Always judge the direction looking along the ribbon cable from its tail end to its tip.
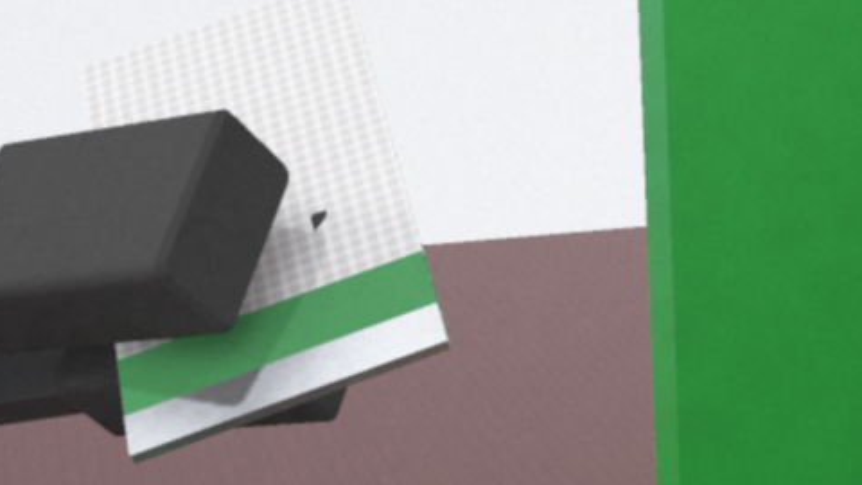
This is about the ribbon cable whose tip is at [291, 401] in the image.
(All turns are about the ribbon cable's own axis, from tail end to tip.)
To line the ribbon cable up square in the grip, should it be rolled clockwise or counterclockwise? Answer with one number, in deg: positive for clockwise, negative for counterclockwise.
16
